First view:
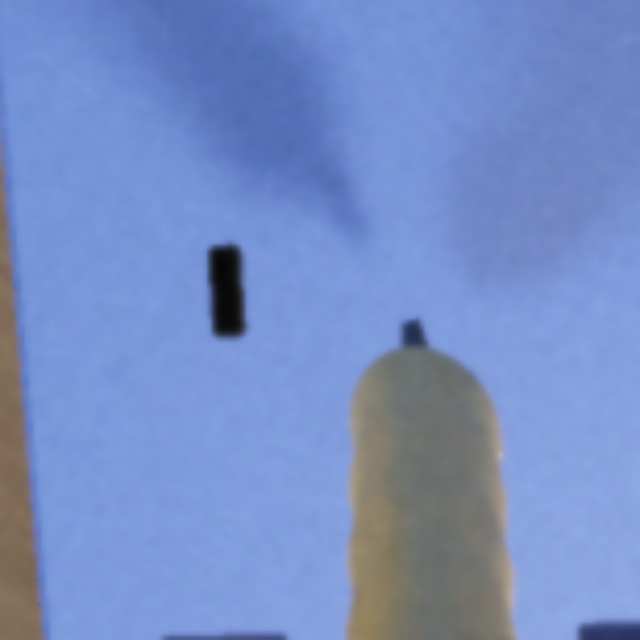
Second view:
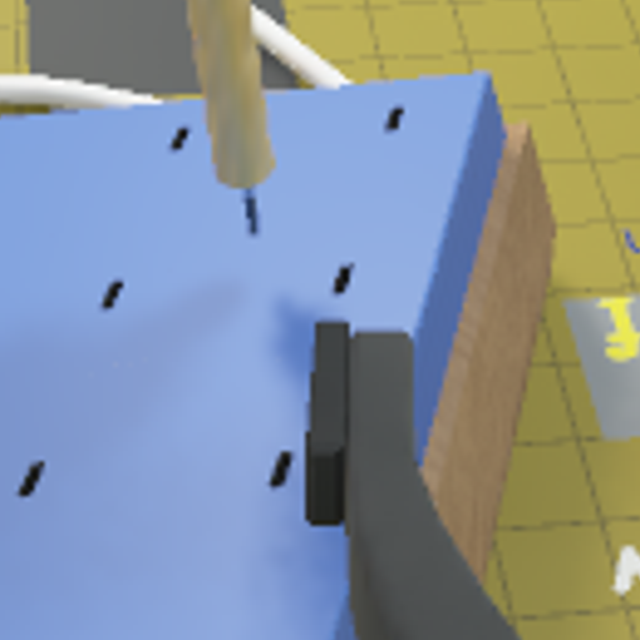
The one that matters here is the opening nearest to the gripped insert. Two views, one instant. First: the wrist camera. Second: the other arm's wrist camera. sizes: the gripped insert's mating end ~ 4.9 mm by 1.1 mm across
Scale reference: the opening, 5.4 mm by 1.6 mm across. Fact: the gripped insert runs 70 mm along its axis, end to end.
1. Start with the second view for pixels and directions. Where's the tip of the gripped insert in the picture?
(254,225)
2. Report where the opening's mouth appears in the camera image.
(342,279)
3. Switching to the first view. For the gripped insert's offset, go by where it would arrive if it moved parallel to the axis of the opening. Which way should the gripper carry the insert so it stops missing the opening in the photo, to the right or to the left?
It should carry it to the left.
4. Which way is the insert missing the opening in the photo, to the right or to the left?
It's missing it to the right.
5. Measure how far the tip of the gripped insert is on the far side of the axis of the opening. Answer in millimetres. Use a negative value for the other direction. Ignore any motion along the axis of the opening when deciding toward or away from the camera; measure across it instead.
4.3
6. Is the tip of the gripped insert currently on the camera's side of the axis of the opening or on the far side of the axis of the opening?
far side
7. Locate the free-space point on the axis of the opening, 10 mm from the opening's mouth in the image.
(244,354)
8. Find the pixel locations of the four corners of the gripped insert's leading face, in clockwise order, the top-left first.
(400,321), (418,315), (445,390), (427,396)
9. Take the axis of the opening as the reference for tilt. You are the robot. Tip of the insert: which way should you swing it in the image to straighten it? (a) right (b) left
b
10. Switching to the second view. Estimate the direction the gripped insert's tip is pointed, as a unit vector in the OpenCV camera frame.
[0.10, 0.82, 0.56]
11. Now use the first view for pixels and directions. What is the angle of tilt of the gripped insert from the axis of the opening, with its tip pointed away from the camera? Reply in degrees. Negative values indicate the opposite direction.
-2
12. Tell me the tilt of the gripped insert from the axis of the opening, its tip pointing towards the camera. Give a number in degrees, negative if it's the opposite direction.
2
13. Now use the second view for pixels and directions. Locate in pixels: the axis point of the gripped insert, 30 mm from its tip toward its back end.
(221,23)
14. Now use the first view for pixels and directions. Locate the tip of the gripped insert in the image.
(423,356)
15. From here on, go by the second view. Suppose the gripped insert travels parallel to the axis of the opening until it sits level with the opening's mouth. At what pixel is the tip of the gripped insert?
(272,275)
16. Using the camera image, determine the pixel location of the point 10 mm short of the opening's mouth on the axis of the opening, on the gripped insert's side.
(322,218)
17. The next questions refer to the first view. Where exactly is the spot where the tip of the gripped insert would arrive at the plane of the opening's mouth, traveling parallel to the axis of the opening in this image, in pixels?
(400,303)
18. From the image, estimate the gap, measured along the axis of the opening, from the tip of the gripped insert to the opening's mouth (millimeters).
8.5 mm
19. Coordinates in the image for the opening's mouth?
(226,291)
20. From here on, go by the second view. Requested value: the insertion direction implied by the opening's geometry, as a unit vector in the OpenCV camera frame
[0.24, 0.78, 0.57]
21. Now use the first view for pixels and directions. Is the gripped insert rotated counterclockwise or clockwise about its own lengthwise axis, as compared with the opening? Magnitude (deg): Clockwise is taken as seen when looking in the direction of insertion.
counterclockwise, 16°
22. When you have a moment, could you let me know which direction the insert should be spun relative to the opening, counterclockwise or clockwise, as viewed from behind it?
Clockwise
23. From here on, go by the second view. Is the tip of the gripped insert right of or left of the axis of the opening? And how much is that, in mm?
left, 8.5 mm
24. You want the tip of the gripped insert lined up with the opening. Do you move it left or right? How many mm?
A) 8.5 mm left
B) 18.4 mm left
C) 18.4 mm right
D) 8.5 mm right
D
